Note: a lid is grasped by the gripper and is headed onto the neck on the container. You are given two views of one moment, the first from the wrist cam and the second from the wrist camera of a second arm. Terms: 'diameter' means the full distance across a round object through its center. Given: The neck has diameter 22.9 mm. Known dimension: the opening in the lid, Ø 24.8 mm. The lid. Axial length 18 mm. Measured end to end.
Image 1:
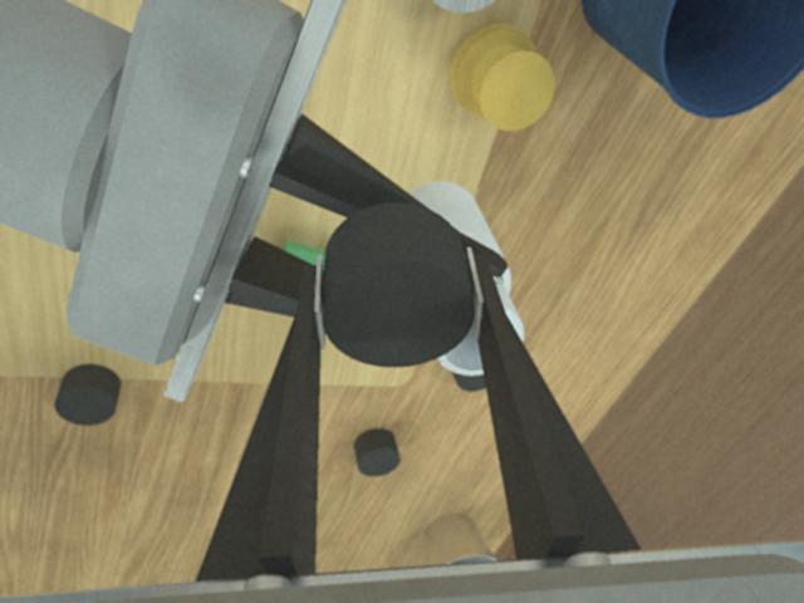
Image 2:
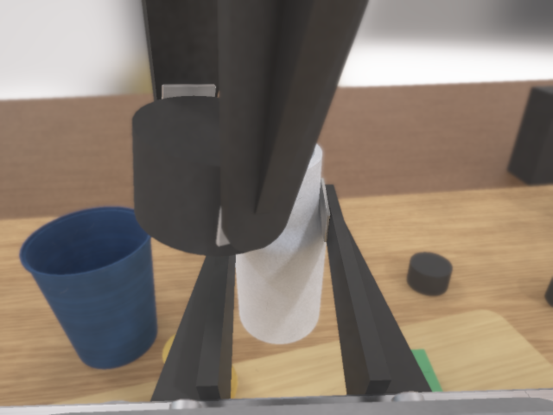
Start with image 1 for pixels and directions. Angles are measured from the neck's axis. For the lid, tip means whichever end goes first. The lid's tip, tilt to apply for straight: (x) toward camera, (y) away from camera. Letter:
y

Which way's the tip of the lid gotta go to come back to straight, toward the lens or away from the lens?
Away

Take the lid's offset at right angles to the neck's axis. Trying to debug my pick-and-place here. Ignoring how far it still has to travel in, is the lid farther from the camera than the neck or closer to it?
Closer

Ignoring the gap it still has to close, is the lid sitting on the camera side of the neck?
Yes

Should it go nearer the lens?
No

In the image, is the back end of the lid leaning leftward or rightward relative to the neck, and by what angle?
Leftward, 5°

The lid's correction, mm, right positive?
13.6 mm

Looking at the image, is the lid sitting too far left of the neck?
Yes
